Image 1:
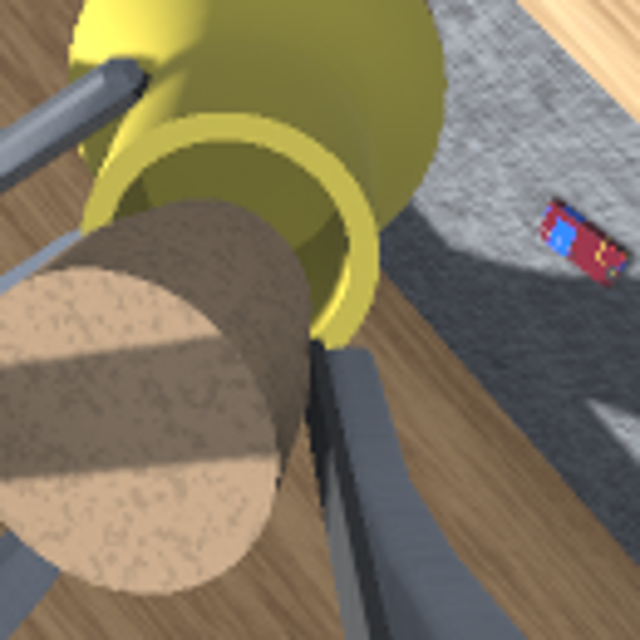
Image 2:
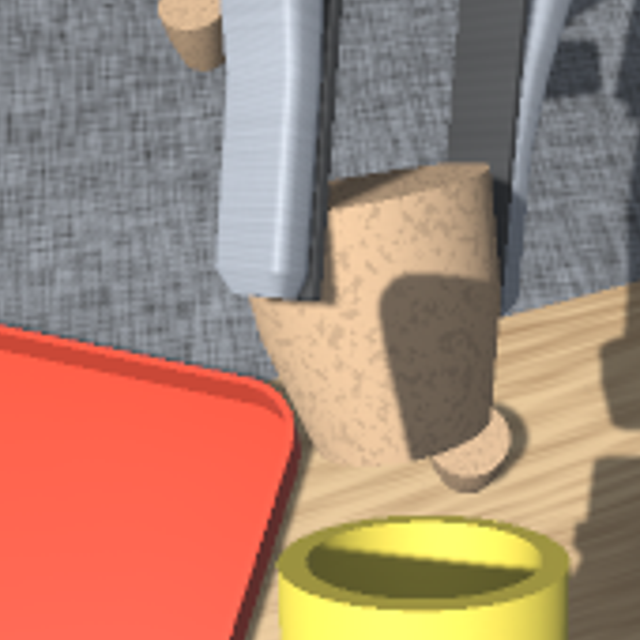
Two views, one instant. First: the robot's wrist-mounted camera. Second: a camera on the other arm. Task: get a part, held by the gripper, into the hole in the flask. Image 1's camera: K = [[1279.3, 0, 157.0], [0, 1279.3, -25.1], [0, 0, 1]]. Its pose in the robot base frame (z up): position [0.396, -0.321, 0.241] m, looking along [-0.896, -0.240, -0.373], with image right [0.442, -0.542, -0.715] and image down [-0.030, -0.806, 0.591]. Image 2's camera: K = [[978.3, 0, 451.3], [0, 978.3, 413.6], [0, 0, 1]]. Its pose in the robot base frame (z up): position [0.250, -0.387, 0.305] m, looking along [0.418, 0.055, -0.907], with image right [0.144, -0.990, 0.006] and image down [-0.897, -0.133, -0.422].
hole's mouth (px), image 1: x=227, y=254
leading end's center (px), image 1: x=212, y=294
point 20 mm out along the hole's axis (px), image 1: x=211, y=354
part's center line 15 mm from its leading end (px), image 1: x=156, y=370
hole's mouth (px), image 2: x=424, y=556
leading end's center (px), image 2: x=403, y=429
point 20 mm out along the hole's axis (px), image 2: x=423, y=370
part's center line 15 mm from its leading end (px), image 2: x=376, y=290
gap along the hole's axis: 13.6 mm
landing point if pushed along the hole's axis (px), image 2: x=404, y=552
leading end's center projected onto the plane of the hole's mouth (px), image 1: x=223, y=233
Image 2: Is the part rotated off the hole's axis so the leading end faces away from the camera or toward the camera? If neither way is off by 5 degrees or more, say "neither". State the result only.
away
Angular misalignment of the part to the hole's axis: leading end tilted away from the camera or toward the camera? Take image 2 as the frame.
away
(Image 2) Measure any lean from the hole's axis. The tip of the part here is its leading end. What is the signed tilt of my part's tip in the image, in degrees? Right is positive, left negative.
9.8°
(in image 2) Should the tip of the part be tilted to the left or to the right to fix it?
The tip should be tilted to the left.
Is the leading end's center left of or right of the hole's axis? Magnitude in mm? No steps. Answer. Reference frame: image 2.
left, 2.1 mm
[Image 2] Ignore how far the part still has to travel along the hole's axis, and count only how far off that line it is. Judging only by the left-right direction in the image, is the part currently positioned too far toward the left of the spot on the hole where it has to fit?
Yes
